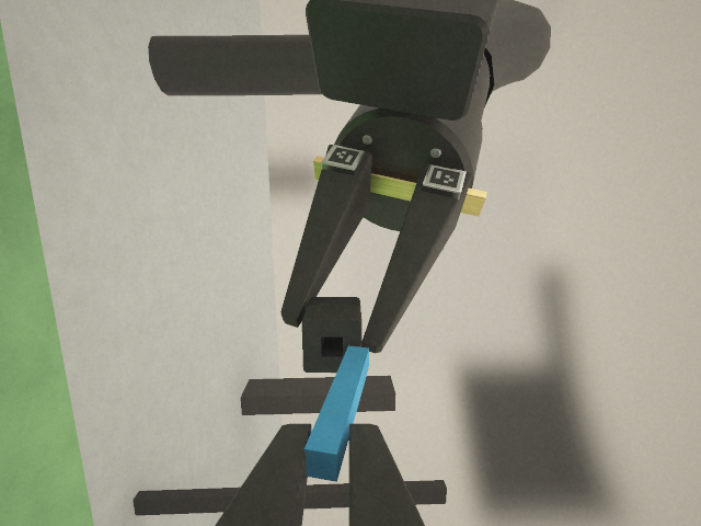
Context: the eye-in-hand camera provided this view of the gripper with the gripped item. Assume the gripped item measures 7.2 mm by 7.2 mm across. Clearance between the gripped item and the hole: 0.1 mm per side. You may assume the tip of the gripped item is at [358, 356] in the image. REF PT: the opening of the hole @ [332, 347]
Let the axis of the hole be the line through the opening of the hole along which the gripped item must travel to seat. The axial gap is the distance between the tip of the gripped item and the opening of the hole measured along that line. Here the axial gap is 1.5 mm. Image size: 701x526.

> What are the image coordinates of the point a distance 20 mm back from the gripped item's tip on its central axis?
[346, 391]

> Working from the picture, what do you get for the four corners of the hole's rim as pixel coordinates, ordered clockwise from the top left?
[321, 337], [342, 337], [342, 356], [321, 356]

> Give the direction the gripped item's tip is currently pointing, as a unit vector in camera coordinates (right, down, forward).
[0.20, -0.25, 0.95]

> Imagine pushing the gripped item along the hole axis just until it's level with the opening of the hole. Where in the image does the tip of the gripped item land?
[358, 354]

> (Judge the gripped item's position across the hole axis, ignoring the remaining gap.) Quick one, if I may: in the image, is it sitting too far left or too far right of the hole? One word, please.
right

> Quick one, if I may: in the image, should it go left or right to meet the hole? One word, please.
left

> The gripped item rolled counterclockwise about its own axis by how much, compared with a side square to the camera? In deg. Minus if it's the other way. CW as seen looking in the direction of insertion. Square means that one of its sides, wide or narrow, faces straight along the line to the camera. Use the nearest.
+16

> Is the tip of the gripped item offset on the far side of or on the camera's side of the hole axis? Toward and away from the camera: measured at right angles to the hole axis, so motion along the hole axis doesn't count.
far side

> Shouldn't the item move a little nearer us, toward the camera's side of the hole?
Yes
